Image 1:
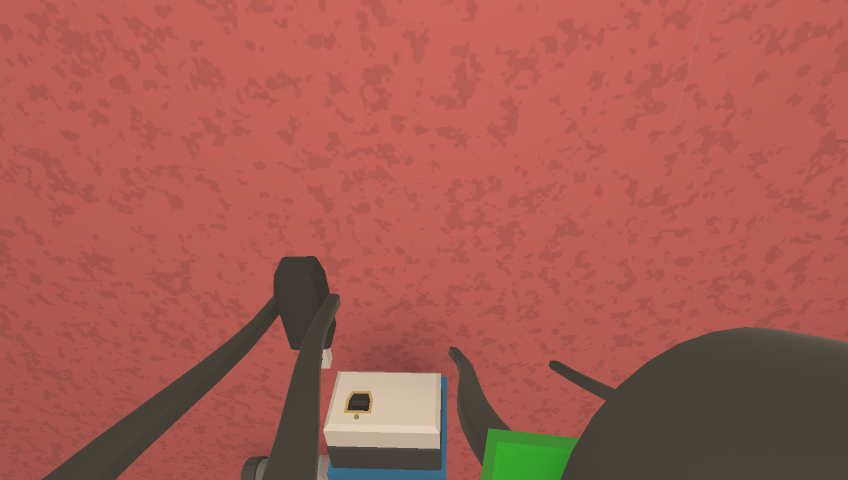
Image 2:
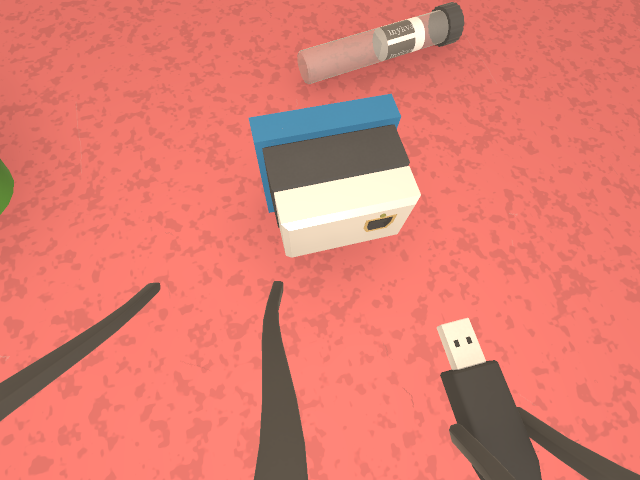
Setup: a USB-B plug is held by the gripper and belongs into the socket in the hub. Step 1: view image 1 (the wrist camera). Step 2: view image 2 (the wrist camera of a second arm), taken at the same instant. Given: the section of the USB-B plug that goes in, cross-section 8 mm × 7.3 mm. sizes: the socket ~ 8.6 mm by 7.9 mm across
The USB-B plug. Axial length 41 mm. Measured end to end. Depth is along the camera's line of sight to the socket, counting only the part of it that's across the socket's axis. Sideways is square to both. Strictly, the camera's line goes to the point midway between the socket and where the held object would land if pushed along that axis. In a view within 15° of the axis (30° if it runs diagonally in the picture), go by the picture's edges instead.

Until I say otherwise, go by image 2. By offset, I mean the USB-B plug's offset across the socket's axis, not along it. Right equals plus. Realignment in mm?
-10.1 mm
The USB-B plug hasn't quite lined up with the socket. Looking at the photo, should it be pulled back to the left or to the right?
It should be pulled back to the left.
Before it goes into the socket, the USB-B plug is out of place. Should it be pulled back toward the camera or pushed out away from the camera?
Pushed out
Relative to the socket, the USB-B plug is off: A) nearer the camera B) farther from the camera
A
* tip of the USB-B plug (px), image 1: [320, 360]
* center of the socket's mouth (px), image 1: [359, 401]
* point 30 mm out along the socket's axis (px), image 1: [349, 354]
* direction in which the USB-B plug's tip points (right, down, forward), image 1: [0.01, 0.80, 0.59]
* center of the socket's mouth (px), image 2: [378, 223]
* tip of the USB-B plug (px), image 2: [450, 323]
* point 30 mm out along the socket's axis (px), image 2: [408, 308]
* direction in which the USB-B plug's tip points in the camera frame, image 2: [-0.24, -0.90, 0.36]
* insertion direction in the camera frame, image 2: [-0.24, -0.90, 0.36]
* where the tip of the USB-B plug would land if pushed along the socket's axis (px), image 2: [405, 207]
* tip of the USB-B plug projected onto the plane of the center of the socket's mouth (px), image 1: [336, 422]
